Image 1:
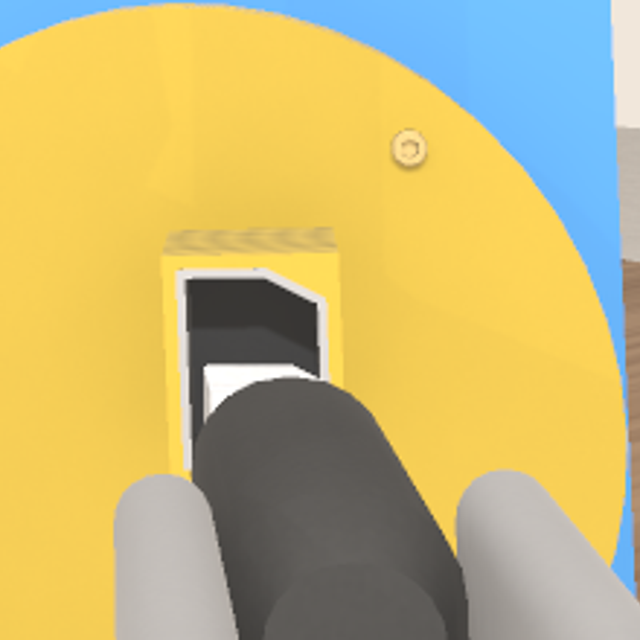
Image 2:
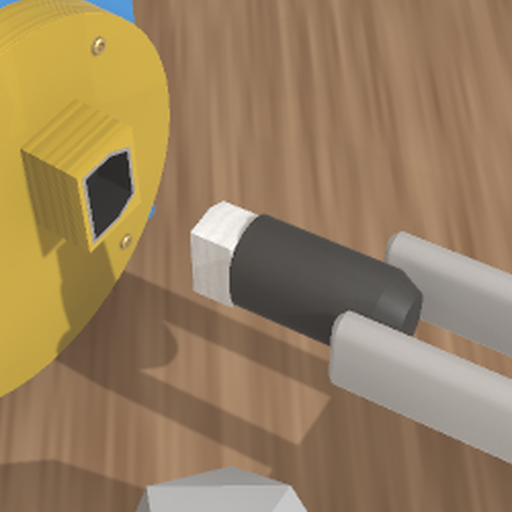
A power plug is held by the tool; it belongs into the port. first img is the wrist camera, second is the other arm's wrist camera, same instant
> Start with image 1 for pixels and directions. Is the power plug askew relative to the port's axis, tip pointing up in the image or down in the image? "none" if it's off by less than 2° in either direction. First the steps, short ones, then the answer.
Tip at (278, 467)
30 mm back along its center line: (317, 575)
If it were straight, that would be at (282, 578)
The difference has a component of 3.7 px up in the image
At about 12.18 px/mm, that's 3.7 / 12.18 = 0.3 mm
Its rear end leans asin(0.3 / 30) = 1° that way, so its tip points down in the image
So: none
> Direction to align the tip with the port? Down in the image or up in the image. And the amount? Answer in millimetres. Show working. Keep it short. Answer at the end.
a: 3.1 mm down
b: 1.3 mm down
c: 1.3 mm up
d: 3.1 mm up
Tip at (278, 467), port at (254, 368)
Gap along the axis ≈ 26.5 mm
Pushed straight in, it lands at (276, 396)
Its miss has a component of 27.6 px down in the image
Scale that way ≈ 8.85 px/mm
Offset = 27.6 / 8.85 = 3.1 mm
So: d
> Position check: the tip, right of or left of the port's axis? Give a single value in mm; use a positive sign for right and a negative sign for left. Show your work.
Tip at (278, 467), port at (254, 368)
Gap along the axis ≈ 26.5 mm
Pushed straight in, it lands at (276, 396)
Its miss has a component of 22.0 px right
Scale that way ≈ 8.9 px/mm
Offset = 22.0 / 8.9 = 2.5 mm
So: 2.5
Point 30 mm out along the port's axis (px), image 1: (253, 445)
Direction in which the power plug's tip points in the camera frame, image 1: [0.01, 0.01, 1.00]
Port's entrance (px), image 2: (110, 191)
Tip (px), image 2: (207, 241)
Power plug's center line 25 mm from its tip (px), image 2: (302, 282)
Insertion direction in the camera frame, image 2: [-0.82, -0.45, 0.35]
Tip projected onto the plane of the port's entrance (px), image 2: (118, 194)
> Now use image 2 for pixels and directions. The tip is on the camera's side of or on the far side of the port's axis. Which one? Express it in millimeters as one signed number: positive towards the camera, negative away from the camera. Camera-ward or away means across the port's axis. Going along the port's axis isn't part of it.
-4.0
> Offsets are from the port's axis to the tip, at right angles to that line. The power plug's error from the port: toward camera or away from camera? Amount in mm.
Away from camera, 4.0 mm.
